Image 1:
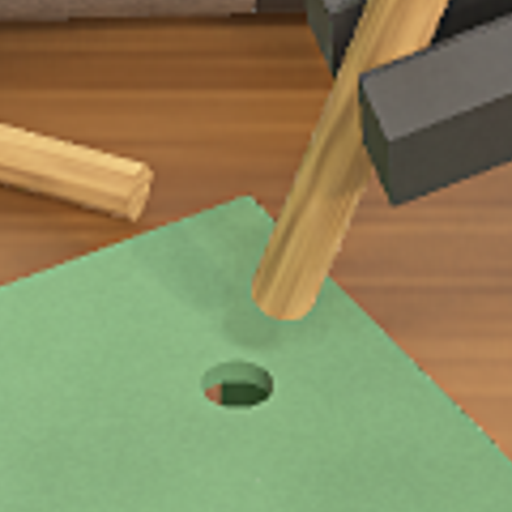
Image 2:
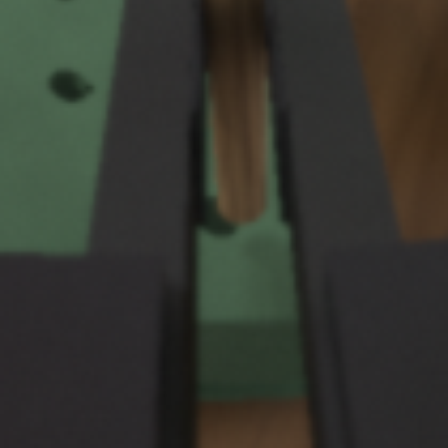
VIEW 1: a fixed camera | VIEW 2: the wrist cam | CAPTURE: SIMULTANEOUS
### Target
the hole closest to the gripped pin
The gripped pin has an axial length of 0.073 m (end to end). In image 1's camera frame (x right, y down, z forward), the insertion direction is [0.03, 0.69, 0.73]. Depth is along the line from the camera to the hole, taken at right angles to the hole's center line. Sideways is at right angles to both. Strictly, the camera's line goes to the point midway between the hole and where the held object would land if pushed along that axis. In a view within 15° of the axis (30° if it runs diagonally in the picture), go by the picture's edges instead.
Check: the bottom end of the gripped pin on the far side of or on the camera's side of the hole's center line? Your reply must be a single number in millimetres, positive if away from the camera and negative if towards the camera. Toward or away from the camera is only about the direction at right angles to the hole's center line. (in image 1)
+2
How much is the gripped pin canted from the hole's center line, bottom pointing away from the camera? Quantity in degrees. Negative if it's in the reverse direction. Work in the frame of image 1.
+19
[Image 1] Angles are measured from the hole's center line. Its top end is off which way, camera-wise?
Toward the camera.
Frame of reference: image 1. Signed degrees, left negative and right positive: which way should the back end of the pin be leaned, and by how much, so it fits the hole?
-11°
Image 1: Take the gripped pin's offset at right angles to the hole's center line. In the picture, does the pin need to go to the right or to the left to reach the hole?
It needs to go to the left.
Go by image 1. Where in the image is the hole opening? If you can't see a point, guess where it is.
(237, 384)
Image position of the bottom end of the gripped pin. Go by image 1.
(283, 291)
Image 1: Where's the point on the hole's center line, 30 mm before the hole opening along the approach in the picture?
(246, 151)
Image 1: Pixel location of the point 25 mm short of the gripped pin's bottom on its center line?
(340, 158)
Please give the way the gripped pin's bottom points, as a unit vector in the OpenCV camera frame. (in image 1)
[-0.14, 0.40, 0.91]
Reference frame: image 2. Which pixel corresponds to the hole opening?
(217, 215)
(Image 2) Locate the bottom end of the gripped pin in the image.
(242, 203)
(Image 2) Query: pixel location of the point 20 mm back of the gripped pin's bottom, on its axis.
(239, 123)
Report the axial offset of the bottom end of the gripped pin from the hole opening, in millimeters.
11
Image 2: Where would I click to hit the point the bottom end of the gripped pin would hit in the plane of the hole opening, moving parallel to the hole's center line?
(216, 241)
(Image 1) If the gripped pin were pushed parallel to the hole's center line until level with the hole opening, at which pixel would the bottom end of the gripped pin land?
(279, 374)
